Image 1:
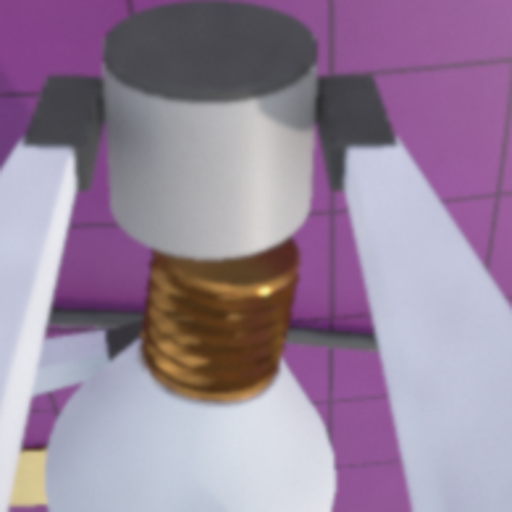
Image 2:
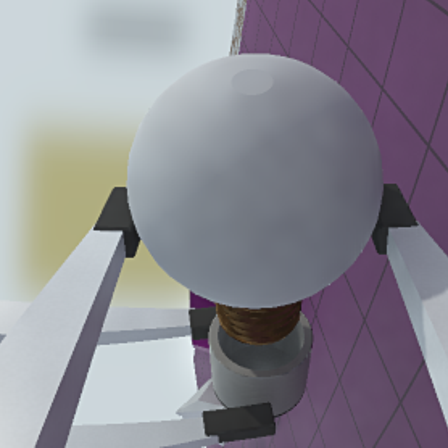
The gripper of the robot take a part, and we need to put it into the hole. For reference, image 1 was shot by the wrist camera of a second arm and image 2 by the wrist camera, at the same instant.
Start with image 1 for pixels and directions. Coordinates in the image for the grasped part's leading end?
(228, 244)
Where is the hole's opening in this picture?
(210, 199)
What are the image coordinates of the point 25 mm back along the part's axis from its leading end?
(210, 354)
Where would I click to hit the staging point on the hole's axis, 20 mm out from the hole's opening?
(210, 292)
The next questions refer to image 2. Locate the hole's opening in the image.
(261, 334)
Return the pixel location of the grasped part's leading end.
(259, 310)
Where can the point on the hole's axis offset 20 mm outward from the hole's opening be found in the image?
(262, 296)
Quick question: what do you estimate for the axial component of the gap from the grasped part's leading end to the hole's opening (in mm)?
9.2
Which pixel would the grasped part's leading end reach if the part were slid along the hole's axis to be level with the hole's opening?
(258, 327)
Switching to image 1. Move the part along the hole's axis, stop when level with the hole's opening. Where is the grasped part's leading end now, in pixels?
(228, 200)
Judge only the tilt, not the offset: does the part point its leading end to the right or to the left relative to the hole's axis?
right
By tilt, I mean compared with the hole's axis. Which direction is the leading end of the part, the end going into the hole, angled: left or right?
right
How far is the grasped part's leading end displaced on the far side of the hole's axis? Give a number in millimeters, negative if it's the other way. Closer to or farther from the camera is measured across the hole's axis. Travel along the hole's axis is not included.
-0.2
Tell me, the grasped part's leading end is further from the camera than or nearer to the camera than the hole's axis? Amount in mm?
0.2 mm nearer
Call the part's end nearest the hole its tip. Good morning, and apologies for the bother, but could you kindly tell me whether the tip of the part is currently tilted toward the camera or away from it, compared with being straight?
Away
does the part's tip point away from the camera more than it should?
yes
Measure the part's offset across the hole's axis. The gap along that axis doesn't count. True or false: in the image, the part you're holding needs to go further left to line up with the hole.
True
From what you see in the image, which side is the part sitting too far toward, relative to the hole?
The right
